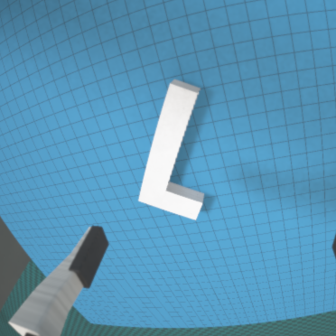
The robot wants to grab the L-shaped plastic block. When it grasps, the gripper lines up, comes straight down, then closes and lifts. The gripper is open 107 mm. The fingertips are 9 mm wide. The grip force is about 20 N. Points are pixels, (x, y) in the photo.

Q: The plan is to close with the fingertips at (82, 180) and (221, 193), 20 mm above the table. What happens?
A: The fingers miss it, and close on air.
